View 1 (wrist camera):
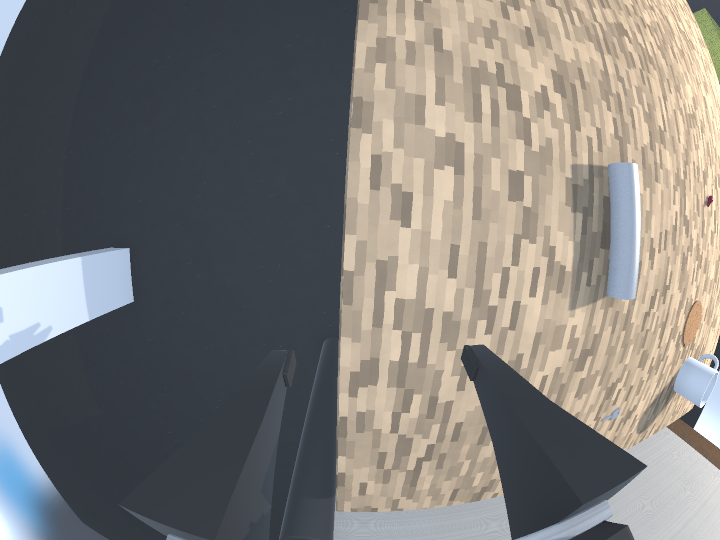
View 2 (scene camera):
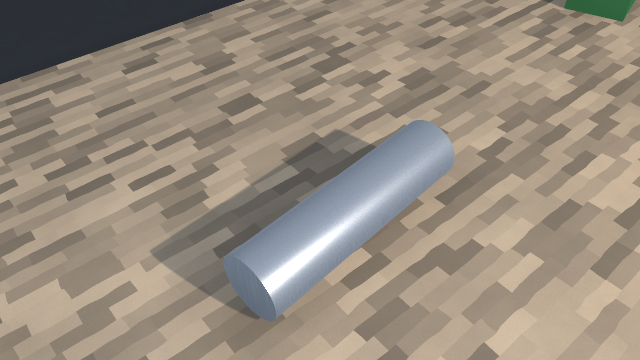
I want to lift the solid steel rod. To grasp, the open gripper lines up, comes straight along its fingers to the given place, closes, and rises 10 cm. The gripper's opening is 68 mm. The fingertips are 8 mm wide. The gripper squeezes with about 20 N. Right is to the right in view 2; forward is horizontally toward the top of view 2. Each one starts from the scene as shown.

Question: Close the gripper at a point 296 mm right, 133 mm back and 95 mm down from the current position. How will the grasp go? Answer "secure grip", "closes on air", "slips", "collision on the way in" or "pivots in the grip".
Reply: closes on air

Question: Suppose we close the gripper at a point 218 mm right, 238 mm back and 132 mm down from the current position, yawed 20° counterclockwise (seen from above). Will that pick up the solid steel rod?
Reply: No

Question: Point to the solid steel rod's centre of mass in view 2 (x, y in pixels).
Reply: (350, 209)

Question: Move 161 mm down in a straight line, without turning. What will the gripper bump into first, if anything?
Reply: The table
